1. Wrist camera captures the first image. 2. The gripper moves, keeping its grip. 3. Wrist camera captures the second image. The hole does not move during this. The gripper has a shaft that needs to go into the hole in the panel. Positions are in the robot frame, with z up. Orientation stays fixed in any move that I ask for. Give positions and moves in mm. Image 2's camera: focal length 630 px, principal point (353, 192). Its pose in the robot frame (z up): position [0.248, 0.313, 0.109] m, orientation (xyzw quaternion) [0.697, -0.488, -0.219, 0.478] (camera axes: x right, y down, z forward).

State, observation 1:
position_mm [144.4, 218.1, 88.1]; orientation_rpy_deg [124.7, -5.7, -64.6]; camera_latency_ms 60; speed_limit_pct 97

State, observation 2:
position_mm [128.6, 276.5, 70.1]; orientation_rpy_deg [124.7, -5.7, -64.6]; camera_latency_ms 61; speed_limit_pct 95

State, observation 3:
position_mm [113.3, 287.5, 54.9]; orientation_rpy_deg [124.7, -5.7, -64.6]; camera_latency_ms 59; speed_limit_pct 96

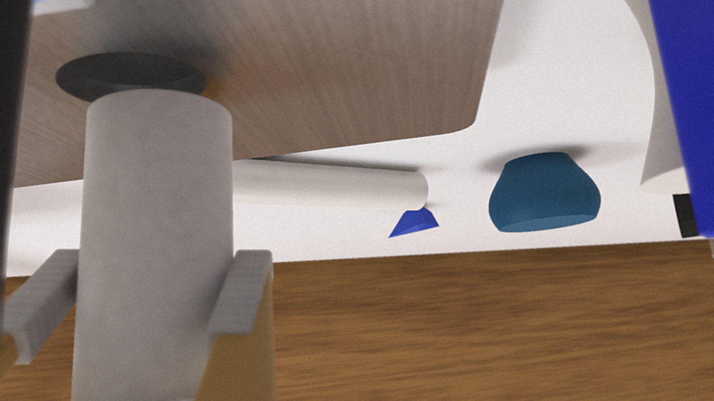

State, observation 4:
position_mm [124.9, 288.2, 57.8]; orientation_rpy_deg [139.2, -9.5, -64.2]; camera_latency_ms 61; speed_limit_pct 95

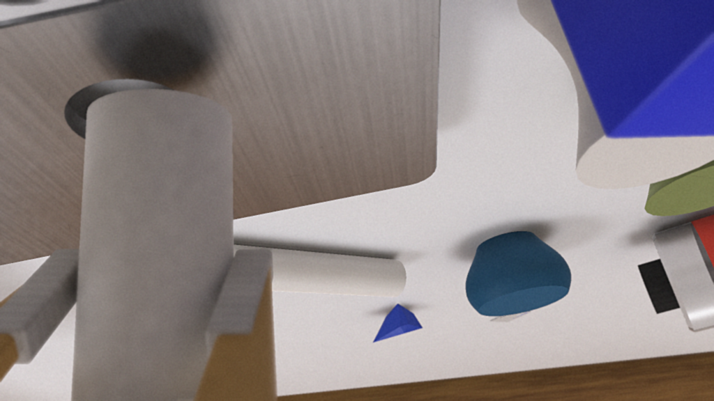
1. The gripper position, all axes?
[124.9, 288.2, 57.8]
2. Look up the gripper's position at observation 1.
[144.4, 218.1, 88.1]
